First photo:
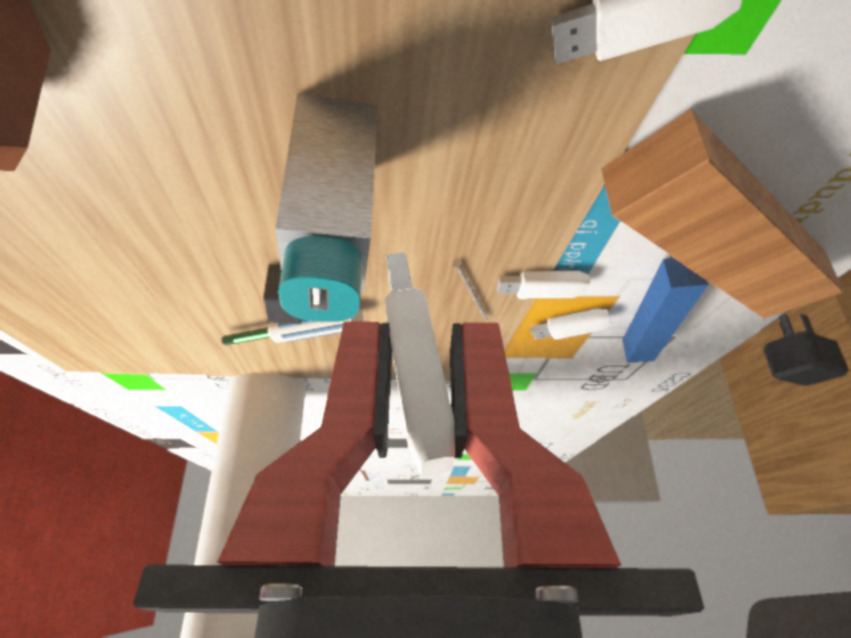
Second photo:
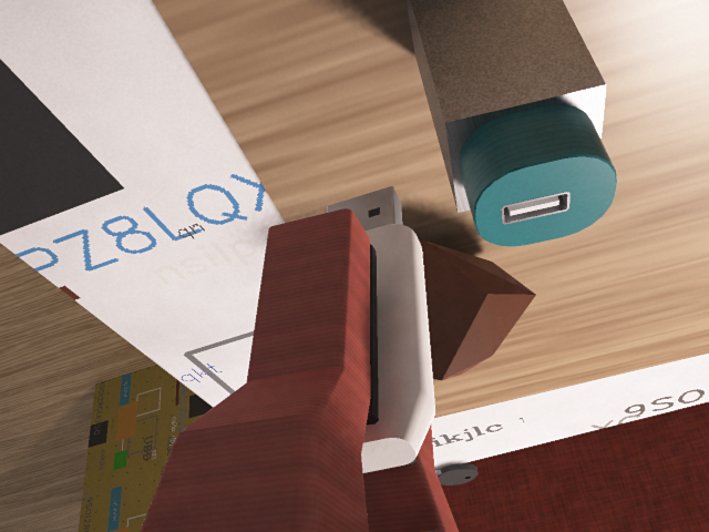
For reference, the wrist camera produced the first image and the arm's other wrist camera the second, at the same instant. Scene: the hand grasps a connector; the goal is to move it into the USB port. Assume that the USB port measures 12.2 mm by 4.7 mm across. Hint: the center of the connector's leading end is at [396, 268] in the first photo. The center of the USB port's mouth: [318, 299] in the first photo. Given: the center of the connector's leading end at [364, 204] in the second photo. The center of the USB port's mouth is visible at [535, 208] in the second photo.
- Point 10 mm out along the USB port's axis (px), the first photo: [315, 329]
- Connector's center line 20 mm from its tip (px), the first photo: [411, 339]
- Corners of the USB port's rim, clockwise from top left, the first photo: [310, 288], [326, 289], [326, 309], [311, 308]
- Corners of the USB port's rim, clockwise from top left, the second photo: [503, 207], [567, 193], [566, 209], [504, 222]
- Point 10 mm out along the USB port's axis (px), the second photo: [550, 248]
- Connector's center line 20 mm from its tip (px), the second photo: [363, 289]
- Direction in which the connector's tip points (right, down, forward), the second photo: [0.01, -0.70, 0.72]
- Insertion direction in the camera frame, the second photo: [-0.11, -0.79, 0.61]
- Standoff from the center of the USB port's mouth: 7 mm
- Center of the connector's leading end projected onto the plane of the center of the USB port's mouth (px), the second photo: [359, 175]
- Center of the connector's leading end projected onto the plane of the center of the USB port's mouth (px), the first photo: [397, 244]
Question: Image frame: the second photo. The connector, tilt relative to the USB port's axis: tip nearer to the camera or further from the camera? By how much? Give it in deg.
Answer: 10° further
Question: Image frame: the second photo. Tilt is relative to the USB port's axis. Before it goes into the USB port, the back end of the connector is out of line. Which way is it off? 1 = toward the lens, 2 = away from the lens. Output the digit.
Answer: 1
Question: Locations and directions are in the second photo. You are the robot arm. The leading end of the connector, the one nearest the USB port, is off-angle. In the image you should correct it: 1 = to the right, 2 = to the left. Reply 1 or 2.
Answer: 2
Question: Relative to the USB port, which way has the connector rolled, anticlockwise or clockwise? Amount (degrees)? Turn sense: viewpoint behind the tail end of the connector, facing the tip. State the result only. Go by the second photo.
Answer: 10° anticlockwise
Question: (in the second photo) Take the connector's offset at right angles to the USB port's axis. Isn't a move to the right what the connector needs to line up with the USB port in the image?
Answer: Yes
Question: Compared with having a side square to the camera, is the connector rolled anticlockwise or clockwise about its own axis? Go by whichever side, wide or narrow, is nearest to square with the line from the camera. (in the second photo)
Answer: Anticlockwise
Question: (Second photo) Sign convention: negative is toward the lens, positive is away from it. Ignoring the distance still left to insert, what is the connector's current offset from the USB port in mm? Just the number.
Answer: -22
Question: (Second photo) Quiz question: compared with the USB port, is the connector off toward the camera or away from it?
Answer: Toward it
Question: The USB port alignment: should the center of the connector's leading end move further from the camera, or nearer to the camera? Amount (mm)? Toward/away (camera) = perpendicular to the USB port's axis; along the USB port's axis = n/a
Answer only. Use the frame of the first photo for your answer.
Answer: 31 mm further
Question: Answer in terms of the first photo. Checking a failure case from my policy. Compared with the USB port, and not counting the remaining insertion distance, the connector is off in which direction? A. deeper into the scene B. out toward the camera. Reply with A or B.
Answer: B
